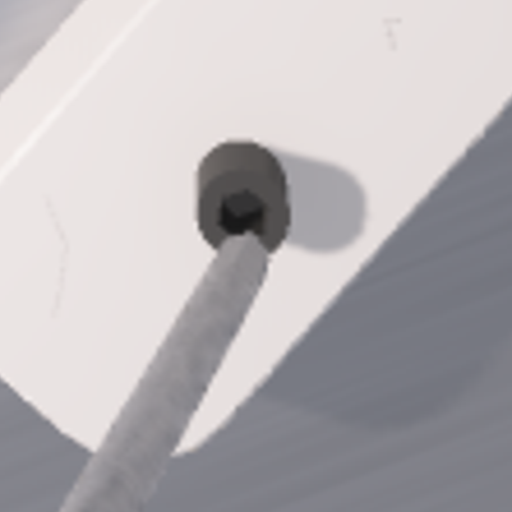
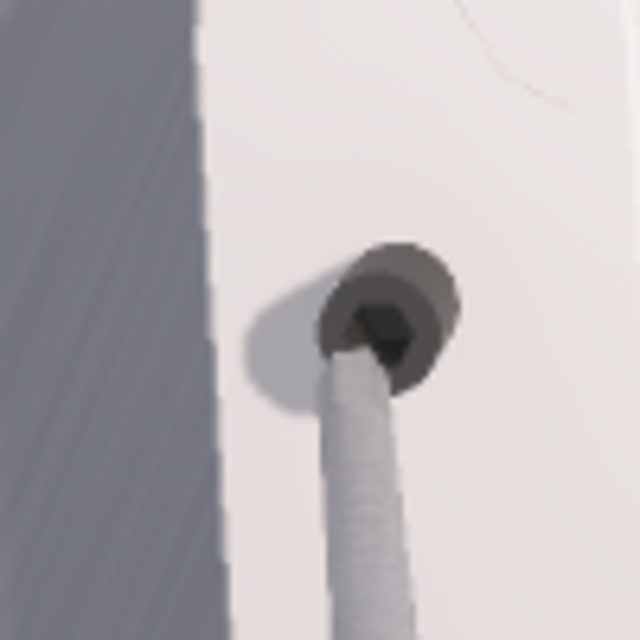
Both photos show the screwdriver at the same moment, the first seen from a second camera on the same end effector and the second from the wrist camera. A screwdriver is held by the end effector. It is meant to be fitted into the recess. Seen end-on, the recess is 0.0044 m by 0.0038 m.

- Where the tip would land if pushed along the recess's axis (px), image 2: (380, 335)
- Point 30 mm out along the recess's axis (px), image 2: (260, 522)

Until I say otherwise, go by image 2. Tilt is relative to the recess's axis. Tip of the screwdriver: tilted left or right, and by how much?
Left by 14°

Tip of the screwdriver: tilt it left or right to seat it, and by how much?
Right by 14°
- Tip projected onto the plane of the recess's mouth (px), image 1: (242, 214)
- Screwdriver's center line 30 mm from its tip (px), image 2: (368, 570)

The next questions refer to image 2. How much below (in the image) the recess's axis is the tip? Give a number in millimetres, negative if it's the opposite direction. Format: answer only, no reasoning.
0.0

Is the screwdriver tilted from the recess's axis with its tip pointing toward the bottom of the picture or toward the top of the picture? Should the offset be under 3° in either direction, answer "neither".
neither
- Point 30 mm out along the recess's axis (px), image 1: (256, 398)
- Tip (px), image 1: (245, 258)
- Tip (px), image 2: (352, 380)
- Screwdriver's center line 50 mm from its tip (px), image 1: (119, 480)
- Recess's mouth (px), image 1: (243, 215)
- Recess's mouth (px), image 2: (379, 335)

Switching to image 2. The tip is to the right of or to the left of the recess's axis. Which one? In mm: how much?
Right, 0.1 mm

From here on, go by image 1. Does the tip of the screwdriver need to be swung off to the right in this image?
No.

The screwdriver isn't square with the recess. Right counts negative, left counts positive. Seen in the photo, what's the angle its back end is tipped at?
10°
